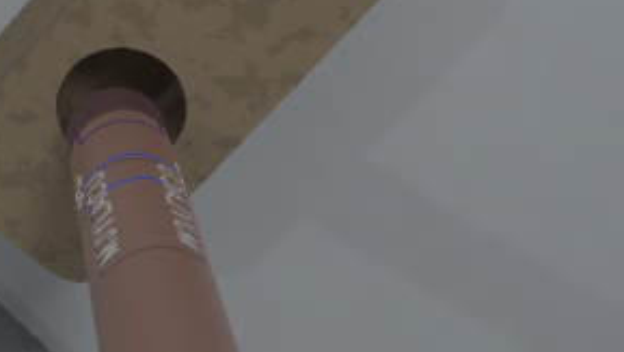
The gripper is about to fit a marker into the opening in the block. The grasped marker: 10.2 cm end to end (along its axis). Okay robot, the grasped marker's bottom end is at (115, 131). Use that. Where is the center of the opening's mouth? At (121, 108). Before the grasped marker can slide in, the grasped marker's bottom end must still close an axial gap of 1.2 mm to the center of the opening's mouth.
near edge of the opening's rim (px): (125, 47)
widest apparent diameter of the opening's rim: 131 px
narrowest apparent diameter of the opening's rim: 119 px
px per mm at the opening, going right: 5.7
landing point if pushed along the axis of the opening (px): (115, 127)
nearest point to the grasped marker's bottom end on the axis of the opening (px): (121, 111)
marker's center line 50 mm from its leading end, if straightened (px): (103, 307)
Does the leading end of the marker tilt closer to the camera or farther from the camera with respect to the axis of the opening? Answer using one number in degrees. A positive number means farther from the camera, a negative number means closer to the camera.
2
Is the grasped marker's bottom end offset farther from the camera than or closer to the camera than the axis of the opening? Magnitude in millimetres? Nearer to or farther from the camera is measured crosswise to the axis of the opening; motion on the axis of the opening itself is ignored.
farther, 3.8 mm
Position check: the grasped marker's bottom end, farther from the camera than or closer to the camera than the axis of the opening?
farther
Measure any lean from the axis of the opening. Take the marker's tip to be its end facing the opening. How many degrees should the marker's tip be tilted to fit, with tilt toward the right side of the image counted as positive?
8°
